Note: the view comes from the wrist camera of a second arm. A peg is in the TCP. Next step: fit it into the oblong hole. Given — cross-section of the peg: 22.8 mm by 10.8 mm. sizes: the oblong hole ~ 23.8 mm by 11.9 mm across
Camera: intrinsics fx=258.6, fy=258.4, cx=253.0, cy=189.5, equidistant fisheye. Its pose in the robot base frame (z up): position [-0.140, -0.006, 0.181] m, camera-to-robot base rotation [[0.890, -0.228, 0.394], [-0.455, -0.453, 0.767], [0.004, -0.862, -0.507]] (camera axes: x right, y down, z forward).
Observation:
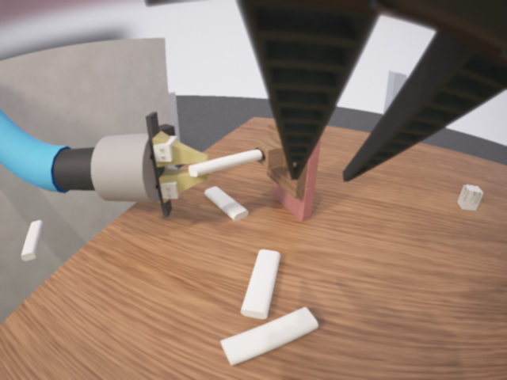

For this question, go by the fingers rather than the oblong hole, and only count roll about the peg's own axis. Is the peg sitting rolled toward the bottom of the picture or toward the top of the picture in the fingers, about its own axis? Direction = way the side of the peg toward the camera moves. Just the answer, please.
up

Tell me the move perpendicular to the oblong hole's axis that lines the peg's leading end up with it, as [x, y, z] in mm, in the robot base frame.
[0.0, -2.4, 0.7]

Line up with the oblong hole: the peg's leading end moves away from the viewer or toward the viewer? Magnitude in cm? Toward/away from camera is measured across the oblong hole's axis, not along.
Hard to tell from this view: probably between 0.80 cm toward and 0.30 cm away. I'd look again from closer, or from another side.

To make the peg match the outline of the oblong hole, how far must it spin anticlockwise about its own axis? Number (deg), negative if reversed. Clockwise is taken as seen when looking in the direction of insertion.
-22

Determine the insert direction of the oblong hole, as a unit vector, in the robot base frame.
[1.00, 0.00, 0.00]

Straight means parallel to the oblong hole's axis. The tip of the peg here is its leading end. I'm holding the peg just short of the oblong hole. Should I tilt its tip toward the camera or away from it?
Toward the camera.

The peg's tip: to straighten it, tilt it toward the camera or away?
Toward, by 8°.

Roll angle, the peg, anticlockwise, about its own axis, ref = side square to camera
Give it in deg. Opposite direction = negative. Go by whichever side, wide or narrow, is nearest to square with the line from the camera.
-5

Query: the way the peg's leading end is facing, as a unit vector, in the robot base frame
[0.99, 0.14, -0.03]

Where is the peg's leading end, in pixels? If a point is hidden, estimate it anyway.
(255, 155)

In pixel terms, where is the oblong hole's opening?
(260, 154)

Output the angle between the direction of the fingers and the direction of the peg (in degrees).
36

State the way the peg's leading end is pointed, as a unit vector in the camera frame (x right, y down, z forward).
[0.82, -0.27, 0.51]

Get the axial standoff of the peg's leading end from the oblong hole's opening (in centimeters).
0.43

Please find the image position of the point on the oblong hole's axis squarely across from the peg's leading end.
(256, 155)
